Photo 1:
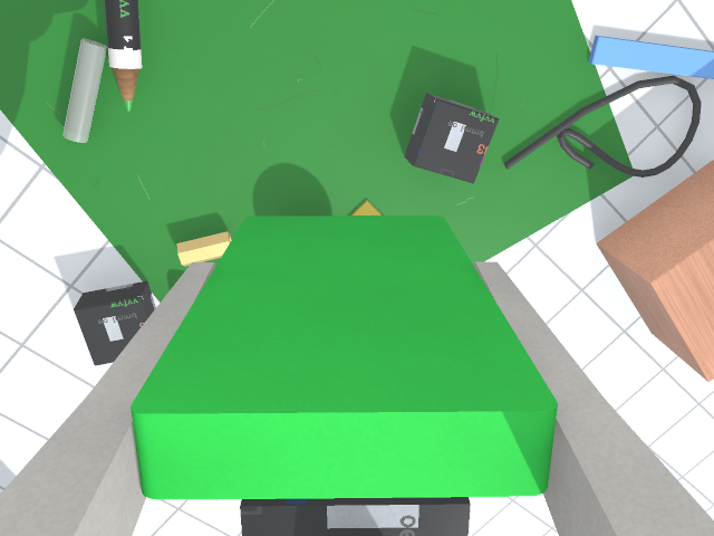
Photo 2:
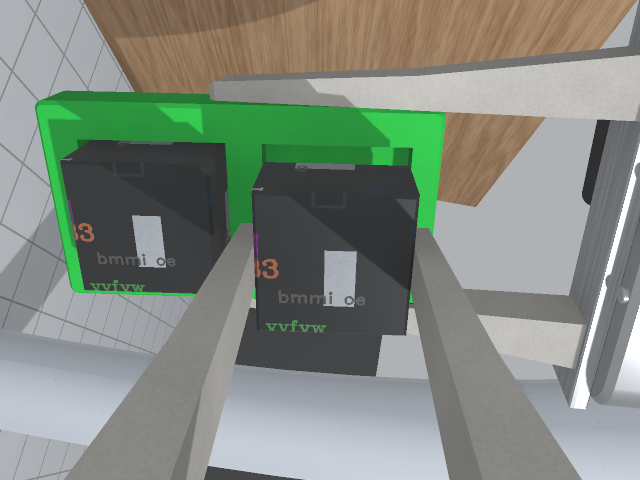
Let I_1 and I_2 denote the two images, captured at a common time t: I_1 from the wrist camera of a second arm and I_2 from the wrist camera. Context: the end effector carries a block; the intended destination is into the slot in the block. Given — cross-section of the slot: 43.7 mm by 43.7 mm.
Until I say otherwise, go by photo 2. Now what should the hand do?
It's lined up and straight, so guide it straight in.
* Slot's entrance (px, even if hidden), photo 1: (349, 399)
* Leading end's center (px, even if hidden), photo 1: (354, 434)
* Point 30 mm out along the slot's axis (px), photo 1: (349, 521)
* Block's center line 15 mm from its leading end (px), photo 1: (353, 495)
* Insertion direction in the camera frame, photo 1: [0.00, -0.95, -0.32]
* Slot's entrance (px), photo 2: (335, 215)
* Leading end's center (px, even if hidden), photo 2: (334, 229)
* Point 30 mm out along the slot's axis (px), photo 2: (333, 260)
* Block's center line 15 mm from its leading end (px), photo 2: (333, 252)
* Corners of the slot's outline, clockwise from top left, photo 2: (261, 144), (413, 147), (401, 280), (265, 276)
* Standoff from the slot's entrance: 8 mm
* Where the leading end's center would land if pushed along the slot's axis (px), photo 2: (335, 218)
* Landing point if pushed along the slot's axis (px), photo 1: (354, 399)
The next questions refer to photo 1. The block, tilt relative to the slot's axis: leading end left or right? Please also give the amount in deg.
0°
